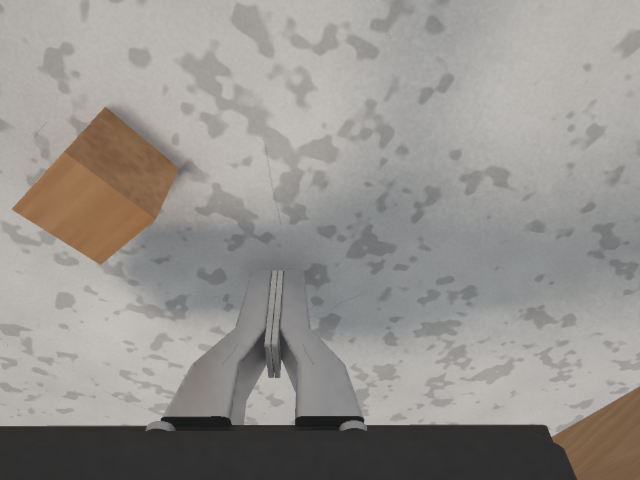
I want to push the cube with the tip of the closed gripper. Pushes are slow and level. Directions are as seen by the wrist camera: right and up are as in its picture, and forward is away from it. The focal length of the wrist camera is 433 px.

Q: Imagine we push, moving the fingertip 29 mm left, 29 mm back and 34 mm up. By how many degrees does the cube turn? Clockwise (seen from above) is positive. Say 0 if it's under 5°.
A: -51

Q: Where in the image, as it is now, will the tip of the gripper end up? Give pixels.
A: (130, 144)
